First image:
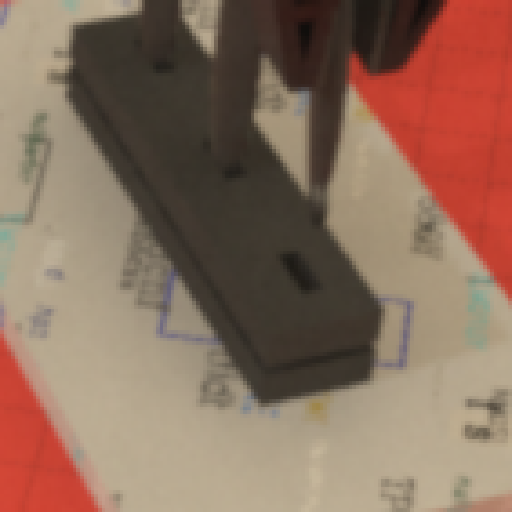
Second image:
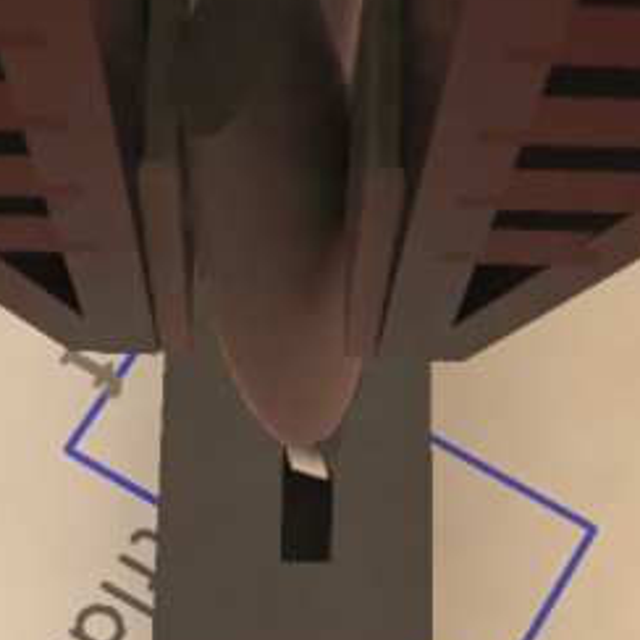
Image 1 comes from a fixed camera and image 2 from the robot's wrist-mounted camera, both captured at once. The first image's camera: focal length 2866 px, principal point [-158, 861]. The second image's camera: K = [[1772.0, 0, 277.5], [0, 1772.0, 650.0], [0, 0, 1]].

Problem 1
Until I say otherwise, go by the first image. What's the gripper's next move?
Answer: Tilt the held part's back end 2° to the right and 10° away from the viewer, pivoting on its bottom. Twist it 18° anticlockwise, as seen from its back end. Shift the held part 1 mm to the left and 2 mm toward the viewer. Then guide it straight in.

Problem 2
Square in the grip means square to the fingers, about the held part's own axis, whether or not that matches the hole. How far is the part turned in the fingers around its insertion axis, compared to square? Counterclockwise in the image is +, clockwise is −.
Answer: -18°

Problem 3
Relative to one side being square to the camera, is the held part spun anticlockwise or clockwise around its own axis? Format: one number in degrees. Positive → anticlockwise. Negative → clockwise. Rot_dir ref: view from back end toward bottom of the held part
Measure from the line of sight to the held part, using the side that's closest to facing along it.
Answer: 10

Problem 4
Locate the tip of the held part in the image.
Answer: [315, 212]

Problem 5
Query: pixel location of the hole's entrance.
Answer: [300, 271]

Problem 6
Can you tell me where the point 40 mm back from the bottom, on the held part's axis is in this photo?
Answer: [331, 51]

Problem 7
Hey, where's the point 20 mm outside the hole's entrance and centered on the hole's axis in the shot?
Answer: [314, 185]

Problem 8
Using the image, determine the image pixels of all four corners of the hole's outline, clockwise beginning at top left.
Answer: [277, 254], [297, 250], [324, 289], [303, 293]

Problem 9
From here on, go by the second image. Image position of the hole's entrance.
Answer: [307, 494]

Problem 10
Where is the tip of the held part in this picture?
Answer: [336, 421]

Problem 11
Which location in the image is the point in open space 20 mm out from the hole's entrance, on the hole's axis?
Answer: [316, 394]

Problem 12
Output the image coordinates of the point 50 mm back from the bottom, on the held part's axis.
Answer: [263, 141]

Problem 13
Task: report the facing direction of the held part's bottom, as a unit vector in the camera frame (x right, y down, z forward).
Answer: [0.10, 0.15, 0.98]

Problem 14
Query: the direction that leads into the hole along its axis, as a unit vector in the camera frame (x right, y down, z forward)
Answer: [-0.02, 0.28, 0.96]

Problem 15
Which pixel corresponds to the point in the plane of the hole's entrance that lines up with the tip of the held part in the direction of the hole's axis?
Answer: [329, 481]

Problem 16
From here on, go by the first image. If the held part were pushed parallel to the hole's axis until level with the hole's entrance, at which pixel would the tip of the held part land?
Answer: [307, 266]
